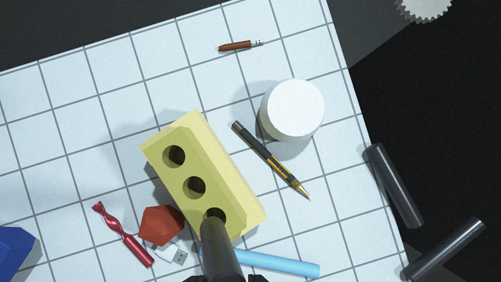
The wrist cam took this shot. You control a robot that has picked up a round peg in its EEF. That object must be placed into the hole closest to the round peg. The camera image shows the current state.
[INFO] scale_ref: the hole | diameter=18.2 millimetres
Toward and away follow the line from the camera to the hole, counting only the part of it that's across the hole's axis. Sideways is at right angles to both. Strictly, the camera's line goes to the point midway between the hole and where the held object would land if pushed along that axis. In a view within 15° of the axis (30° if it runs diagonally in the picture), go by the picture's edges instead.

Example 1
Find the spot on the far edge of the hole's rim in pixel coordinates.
[209, 229]
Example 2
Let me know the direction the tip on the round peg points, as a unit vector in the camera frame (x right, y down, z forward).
[-0.19, -0.01, 0.98]
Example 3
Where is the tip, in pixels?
[212, 228]
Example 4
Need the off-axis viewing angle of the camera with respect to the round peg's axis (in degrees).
17 deg
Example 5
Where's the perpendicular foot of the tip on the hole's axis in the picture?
[212, 224]
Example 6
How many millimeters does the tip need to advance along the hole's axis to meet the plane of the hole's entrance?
Hard to tell at this size: roughly 13 to 38 mm. A closer look would help.
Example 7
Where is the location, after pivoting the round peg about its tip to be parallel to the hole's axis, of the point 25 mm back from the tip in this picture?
[207, 239]
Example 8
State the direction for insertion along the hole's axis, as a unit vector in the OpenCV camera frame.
[0.00, 0.01, 1.00]
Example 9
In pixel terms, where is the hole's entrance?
[214, 218]
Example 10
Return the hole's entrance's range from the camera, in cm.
24.1 cm
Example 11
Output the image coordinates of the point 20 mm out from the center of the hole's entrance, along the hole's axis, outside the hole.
[211, 226]
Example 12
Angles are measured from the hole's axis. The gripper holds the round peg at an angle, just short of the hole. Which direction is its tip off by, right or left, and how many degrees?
Left, 10 degrees
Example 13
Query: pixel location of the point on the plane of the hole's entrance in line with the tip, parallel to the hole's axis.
[214, 222]
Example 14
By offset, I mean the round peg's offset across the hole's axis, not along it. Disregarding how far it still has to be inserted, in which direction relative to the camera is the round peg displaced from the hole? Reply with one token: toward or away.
away
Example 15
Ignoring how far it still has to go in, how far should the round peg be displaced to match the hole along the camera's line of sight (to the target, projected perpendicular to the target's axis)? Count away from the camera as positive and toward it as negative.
-2 mm
